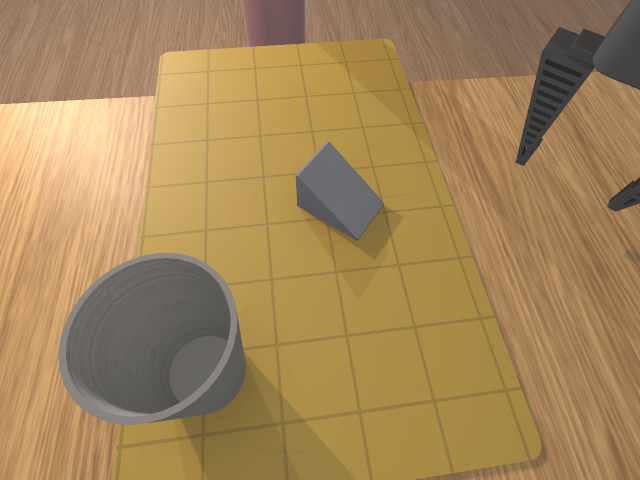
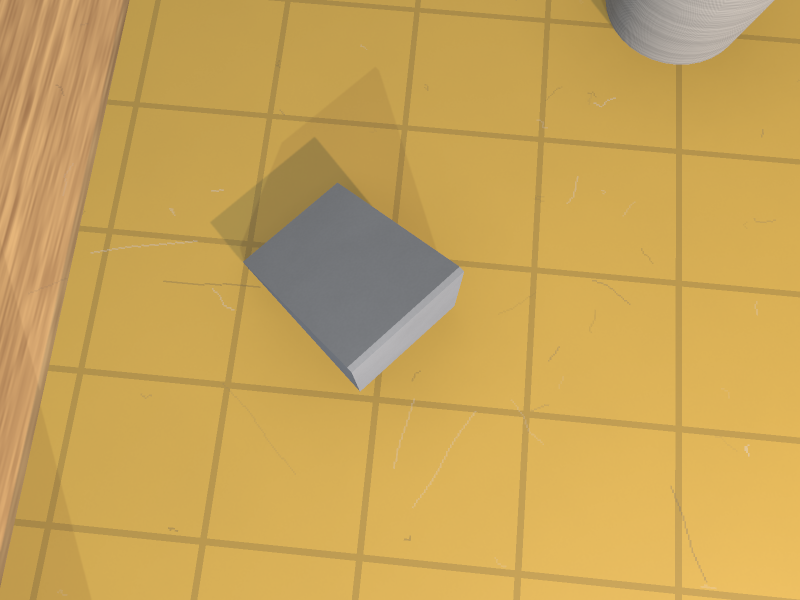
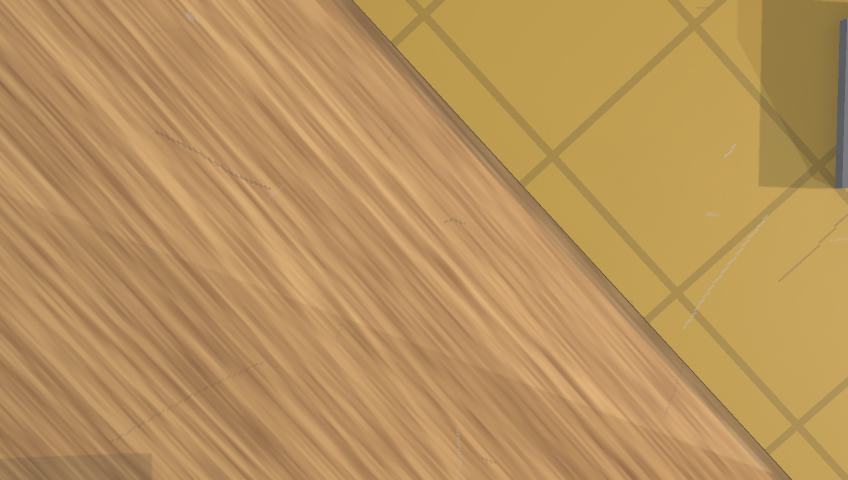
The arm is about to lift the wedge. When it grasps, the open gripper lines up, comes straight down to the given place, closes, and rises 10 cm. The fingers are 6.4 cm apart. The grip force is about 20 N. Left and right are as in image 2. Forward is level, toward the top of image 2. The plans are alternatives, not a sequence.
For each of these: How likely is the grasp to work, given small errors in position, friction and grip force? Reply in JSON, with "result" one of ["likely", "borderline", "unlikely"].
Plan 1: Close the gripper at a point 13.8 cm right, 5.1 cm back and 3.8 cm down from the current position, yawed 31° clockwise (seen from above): {"result": "unlikely"}
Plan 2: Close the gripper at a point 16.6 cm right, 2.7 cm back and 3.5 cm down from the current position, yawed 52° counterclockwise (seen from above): {"result": "unlikely"}
